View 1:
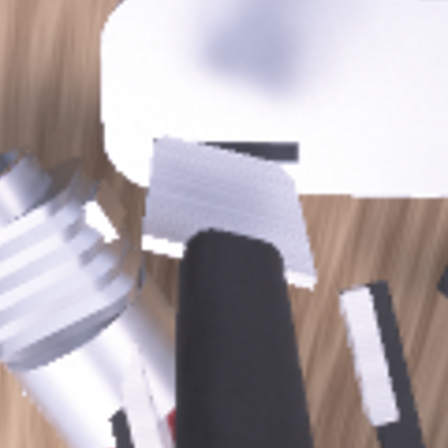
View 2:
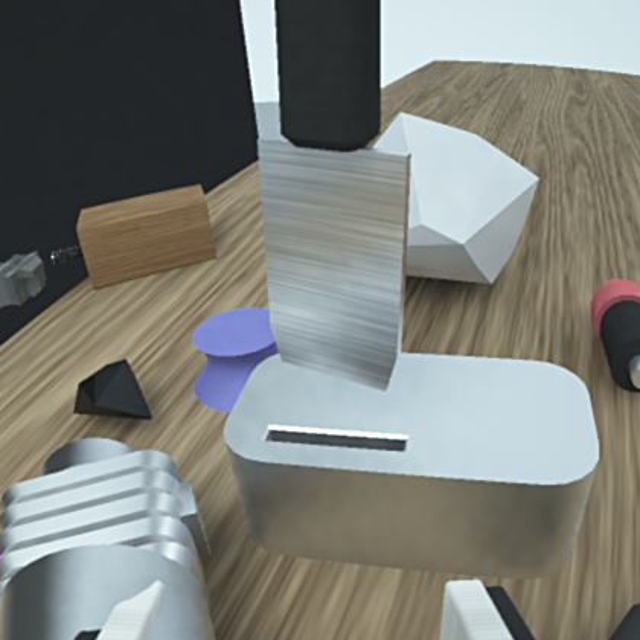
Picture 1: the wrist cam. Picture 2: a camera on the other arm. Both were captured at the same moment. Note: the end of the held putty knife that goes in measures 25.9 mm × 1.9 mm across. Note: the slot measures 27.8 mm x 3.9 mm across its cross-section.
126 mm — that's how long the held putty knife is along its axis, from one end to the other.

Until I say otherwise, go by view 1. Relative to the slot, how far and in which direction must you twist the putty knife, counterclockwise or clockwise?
Twist it 15° counterclockwise.
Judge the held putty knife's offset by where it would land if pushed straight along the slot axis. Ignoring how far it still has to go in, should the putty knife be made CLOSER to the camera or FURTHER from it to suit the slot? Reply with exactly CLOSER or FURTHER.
FURTHER
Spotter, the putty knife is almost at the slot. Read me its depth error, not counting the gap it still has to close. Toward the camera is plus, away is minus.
+4.7 mm
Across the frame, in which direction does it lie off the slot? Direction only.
left
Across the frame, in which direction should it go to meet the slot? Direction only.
right
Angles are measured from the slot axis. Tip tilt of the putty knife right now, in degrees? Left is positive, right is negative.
+4°
